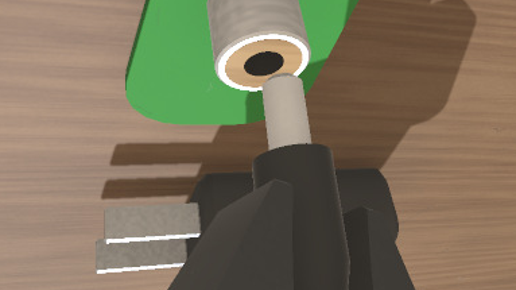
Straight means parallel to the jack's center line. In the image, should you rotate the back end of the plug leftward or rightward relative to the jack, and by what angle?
Rightward, 3°
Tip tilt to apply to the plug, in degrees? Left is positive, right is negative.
+3°
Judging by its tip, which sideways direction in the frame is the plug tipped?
Right
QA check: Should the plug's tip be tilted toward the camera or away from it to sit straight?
The tip should be tilted 10° away from the camera.
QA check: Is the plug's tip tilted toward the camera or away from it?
The tip is tilted 10° toward the camera.
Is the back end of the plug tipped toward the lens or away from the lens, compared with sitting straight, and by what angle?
Away from the lens, 10°
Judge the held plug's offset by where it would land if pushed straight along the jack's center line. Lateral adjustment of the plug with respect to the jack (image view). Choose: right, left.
Left
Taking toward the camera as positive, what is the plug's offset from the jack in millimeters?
2.9 mm
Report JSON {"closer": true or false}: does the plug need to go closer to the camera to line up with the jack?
{"closer": false}
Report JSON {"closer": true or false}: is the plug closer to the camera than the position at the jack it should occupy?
{"closer": true}
